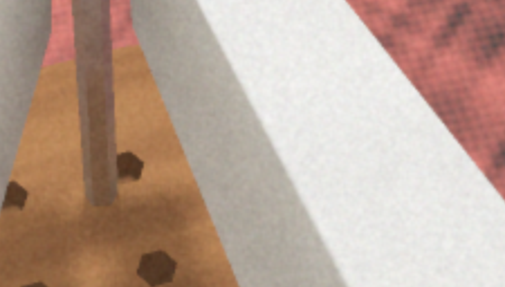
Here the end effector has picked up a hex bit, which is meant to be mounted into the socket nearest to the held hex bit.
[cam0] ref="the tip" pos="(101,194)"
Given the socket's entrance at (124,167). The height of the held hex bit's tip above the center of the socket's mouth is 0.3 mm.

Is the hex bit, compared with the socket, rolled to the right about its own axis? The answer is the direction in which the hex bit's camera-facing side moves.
No
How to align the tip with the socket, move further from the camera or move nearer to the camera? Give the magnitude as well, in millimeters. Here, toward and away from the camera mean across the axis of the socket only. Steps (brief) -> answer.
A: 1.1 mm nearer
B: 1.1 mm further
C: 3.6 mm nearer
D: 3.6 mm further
Tip at (101,194), socket at (124,167)
Gap along the axis ≈ 0.3 mm
Pushed straight in, it lands at (101,196)
Its miss has a component of 25.7 px nearer to the camera
Scale that way ≈ 7.23 px/mm
Offset = 25.7 / 7.23 = 3.6 mm
So: D
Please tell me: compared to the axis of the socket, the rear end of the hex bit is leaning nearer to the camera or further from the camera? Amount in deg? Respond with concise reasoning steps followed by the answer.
If it were straight, the hex bit would be seen about 31° from end-on
It's seen about 34° from end-on
Its rear end leans 34 - 31 = 3° further from the camera, so its tip points nearer to the camera
So: 3 deg further
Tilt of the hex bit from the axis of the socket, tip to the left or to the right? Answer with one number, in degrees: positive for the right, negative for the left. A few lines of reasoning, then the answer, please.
Tip at (101,194)
30 mm back along its center line: (92,35)
If it were straight, that would be at (84,49)
The difference has a component of 9.1 px to the right
At about 9.27 px/mm, that's 9.1 / 9.27 = 1.0 mm
Its rear end leans asin(1.0 / 30) = 2° that way, so its tip points to the left
So: -2
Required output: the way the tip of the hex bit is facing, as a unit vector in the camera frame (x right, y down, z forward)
[0.05, 0.74, 0.68]
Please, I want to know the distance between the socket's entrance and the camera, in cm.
20.6 cm
